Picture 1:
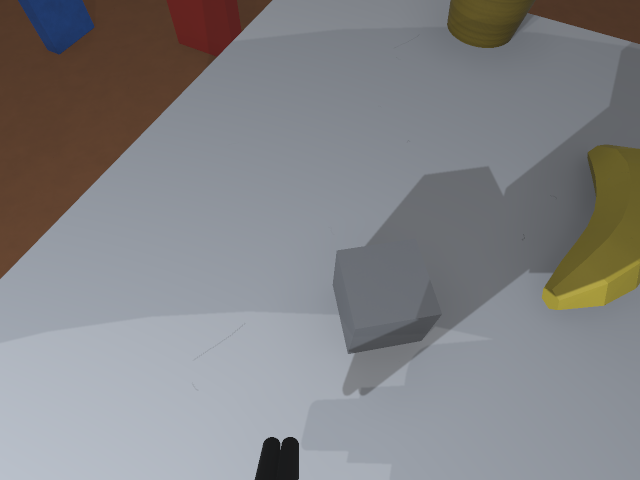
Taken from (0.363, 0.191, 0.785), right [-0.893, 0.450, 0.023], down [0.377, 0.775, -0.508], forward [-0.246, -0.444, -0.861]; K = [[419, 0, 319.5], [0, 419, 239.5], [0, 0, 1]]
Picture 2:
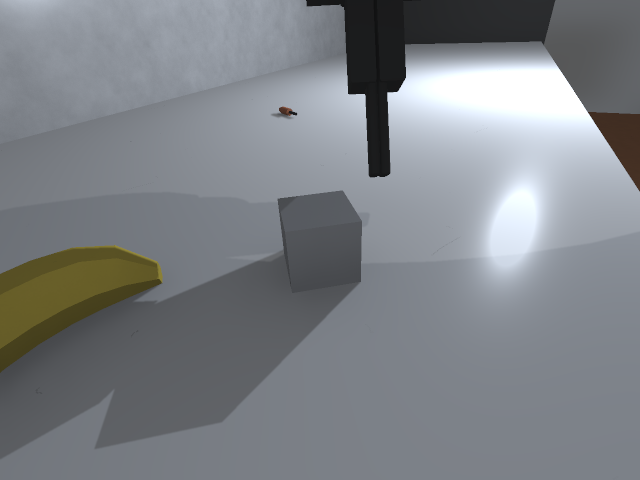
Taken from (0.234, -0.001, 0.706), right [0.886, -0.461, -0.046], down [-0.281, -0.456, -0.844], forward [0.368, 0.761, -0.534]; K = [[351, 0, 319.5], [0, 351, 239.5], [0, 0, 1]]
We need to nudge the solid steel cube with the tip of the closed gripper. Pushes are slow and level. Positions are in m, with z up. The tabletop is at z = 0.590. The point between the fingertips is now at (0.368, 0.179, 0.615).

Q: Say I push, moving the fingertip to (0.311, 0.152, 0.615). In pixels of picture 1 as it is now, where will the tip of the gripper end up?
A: (377, 327)

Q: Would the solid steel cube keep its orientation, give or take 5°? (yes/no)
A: yes

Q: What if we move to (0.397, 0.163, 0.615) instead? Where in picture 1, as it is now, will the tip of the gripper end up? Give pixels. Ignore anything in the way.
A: (188, 457)

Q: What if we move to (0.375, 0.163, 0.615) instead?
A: (245, 426)
